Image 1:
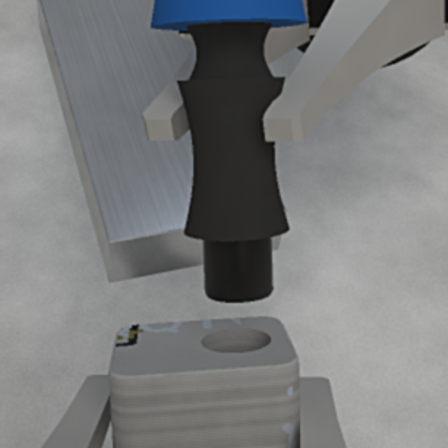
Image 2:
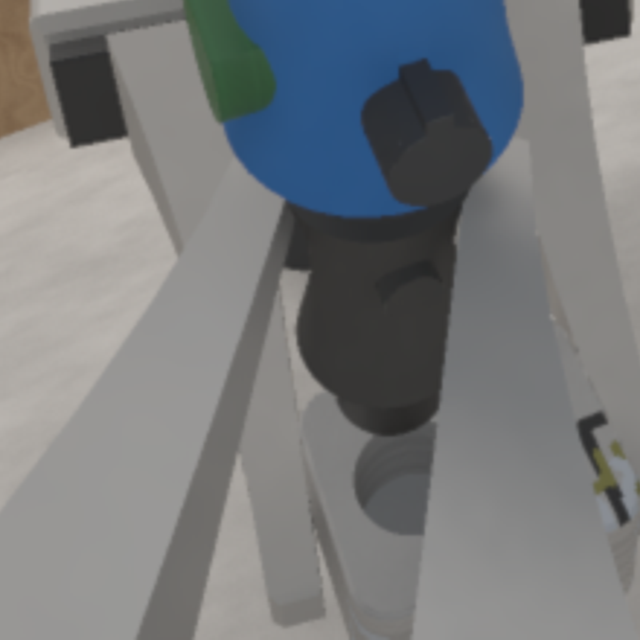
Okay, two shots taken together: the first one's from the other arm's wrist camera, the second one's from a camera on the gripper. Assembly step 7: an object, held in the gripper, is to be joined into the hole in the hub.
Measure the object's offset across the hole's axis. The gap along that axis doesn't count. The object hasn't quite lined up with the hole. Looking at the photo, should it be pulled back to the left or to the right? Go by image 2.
It should be pulled back to the right.
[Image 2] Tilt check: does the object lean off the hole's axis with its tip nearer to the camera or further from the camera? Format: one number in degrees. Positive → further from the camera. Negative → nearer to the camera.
+1
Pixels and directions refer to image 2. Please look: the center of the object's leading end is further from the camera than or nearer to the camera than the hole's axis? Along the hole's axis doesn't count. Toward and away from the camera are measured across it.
Further
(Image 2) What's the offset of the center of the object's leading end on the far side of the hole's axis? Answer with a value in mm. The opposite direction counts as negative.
+5.0
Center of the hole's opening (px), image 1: (236, 340)
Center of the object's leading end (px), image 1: (239, 293)
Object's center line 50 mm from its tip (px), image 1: (229, 31)
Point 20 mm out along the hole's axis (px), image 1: (233, 243)
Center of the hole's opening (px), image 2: (413, 475)
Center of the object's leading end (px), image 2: (391, 384)
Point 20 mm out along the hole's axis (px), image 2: (407, 379)
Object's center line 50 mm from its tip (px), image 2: (373, 98)
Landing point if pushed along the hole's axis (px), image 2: (394, 437)
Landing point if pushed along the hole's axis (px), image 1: (241, 349)
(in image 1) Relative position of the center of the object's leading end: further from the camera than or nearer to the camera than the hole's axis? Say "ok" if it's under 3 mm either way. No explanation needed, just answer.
Nearer
